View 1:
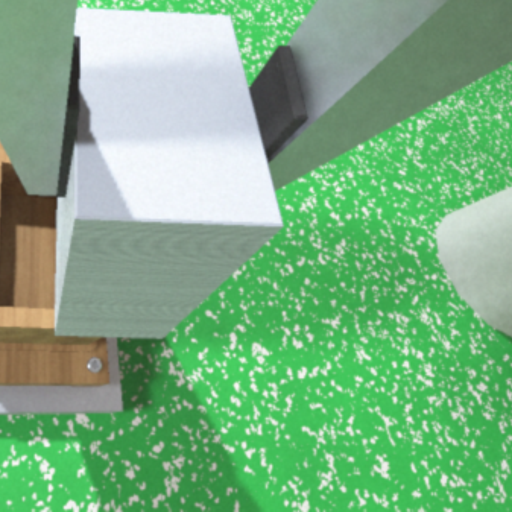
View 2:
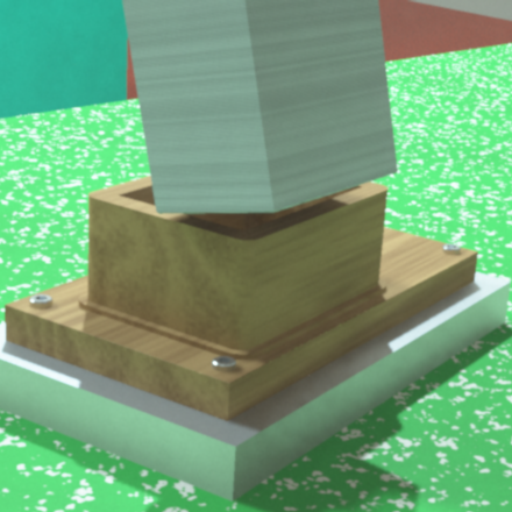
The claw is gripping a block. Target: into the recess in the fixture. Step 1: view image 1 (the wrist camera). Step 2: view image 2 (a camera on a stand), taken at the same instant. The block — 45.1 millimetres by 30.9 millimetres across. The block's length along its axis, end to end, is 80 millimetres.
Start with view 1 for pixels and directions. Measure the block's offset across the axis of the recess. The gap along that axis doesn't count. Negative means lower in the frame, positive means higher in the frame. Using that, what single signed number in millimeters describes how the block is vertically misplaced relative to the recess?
-9.3 mm
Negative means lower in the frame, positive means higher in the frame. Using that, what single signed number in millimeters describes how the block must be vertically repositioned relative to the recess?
+9.3 mm
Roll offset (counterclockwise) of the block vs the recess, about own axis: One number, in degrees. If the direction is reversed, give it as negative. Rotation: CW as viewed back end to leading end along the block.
-3
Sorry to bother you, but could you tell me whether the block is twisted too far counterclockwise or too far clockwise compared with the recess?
Clockwise
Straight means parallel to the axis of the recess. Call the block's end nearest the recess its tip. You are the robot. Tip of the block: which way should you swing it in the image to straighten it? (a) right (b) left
b
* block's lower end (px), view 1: (105, 260)
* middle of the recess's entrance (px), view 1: (50, 232)
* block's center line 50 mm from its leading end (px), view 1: (134, 183)
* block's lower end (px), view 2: (281, 192)
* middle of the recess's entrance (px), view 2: (245, 190)
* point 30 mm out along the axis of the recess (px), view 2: (252, 59)
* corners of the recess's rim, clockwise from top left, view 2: (117, 195), (246, 157), (362, 186), (243, 230)
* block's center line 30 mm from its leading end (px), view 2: (262, 50)
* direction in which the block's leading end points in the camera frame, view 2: [0.12, 0.96, 0.24]
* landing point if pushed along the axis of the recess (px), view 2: (280, 215)
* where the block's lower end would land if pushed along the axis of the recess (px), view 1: (99, 266)
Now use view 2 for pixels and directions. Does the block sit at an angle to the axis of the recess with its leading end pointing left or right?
right
